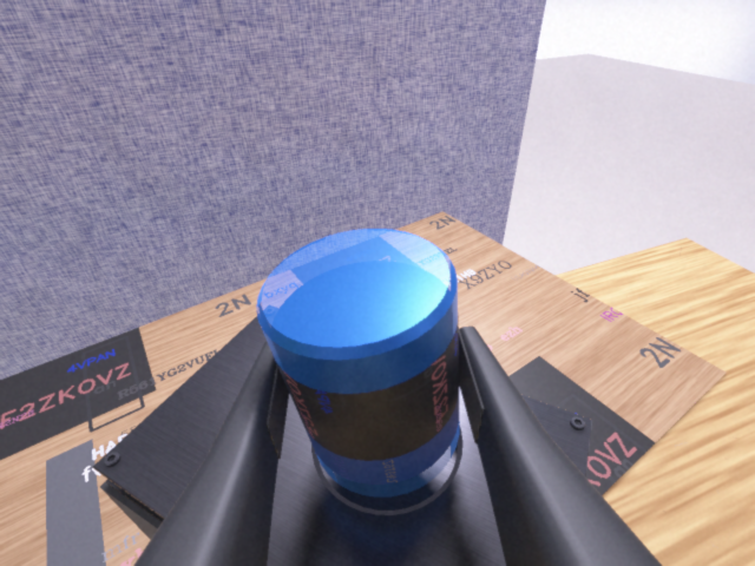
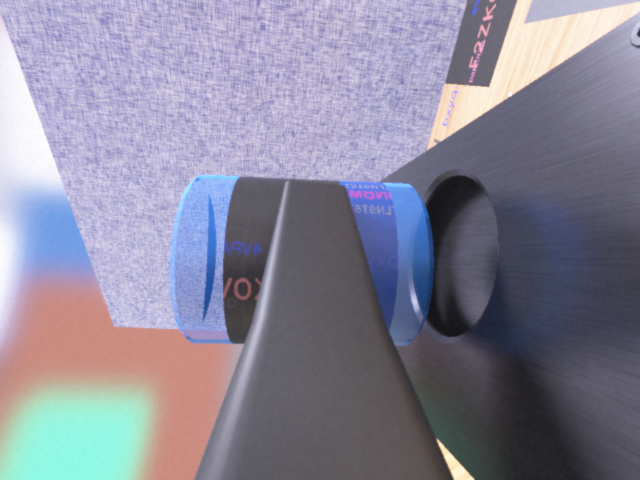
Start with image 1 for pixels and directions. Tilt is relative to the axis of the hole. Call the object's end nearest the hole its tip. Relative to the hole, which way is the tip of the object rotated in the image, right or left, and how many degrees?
Right, 5 degrees
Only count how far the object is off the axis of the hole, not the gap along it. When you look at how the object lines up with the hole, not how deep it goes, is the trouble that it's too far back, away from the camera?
No
